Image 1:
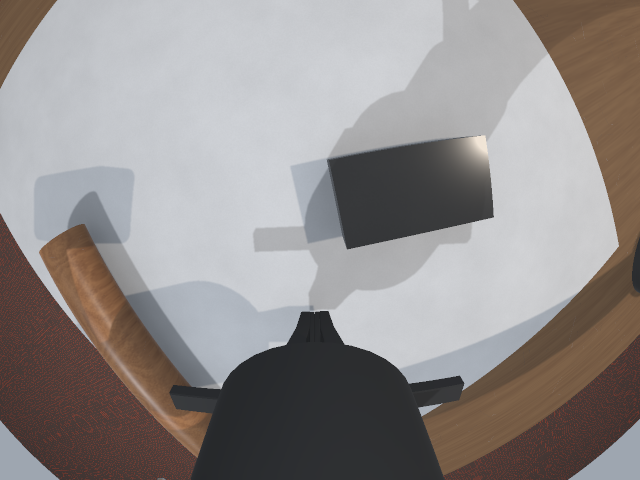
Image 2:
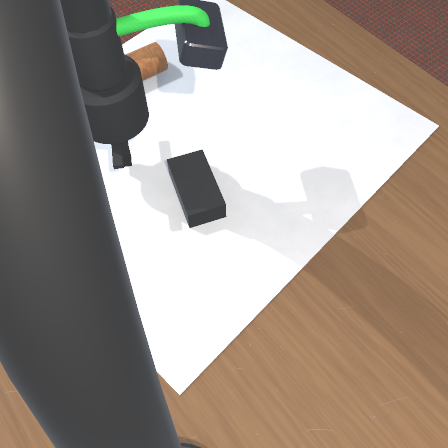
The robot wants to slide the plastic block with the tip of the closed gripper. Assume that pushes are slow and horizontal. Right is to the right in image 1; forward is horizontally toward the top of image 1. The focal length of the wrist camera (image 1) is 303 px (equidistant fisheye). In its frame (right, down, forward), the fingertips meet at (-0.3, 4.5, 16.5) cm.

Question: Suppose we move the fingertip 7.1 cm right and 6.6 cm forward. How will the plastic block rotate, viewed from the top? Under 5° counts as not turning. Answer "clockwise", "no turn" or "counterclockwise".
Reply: counterclockwise

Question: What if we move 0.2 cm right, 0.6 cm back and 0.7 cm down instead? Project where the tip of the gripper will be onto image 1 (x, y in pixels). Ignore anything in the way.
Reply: (319, 323)
